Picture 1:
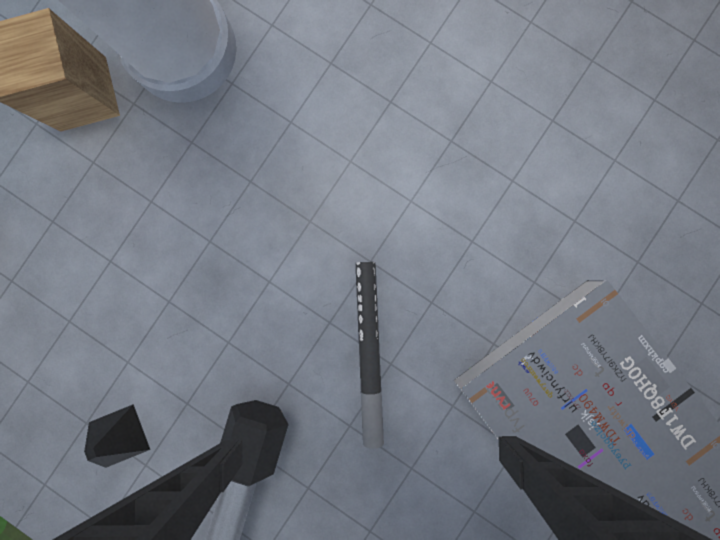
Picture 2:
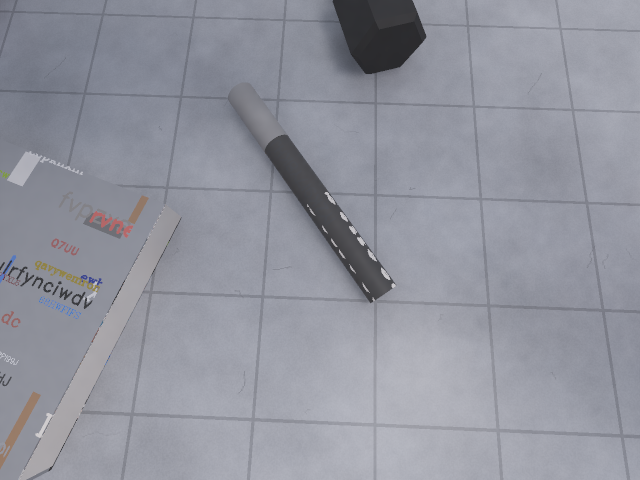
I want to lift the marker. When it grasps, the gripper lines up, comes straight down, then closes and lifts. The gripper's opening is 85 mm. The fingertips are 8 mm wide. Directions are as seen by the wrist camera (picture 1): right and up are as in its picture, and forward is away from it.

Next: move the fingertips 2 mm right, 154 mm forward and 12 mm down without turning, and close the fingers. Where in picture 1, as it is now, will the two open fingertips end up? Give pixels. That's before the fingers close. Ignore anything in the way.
[312, 362] and [420, 360]

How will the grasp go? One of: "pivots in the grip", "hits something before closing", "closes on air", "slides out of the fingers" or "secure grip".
secure grip
